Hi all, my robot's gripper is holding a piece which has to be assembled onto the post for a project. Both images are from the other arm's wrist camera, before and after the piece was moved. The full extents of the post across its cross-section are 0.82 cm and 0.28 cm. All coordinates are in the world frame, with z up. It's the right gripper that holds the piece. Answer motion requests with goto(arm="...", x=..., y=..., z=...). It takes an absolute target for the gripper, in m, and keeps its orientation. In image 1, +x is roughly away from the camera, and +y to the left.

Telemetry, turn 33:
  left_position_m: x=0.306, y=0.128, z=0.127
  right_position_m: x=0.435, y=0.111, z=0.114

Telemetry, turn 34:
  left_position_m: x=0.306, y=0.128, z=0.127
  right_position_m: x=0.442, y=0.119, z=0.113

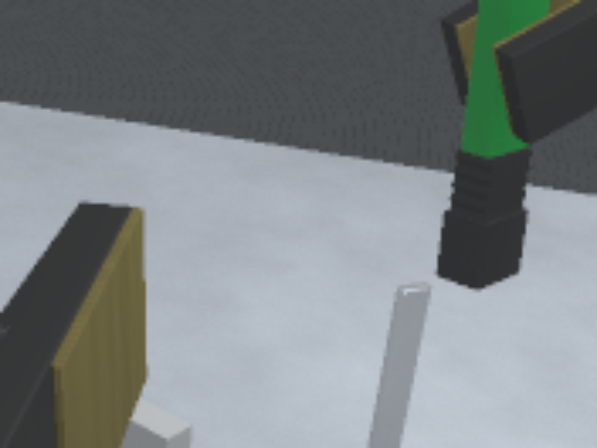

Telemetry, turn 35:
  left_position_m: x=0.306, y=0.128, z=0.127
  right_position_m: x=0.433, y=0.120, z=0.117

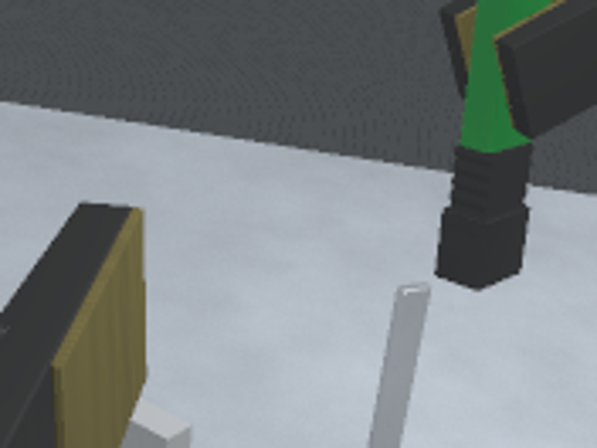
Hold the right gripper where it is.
goto(arm="right", x=0.433, y=0.120, z=0.117)

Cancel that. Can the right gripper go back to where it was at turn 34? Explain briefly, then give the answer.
Now at x=0.433, y=0.120, z=0.117
Move by x=0.009, y=-0.001, z=-0.004
x: 0.433 + 0.009 = 0.442
y: 0.120 - 0.001 = 0.119
z: 0.117 - 0.004 = 0.113
=> goto(arm="right", x=0.442, y=0.119, z=0.113)
